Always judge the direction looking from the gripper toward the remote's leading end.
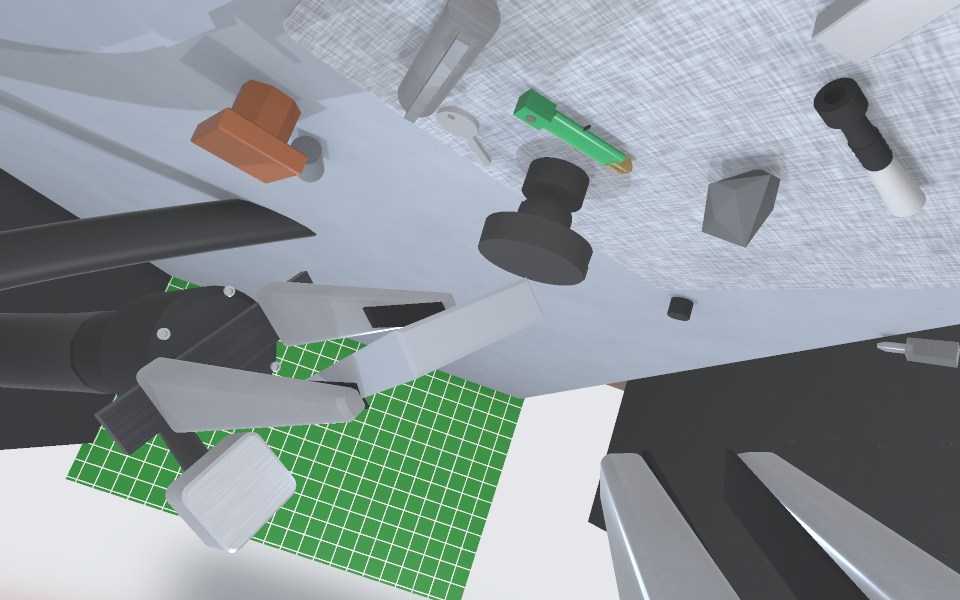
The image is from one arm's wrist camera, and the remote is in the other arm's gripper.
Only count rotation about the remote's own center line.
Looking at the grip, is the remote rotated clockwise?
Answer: No
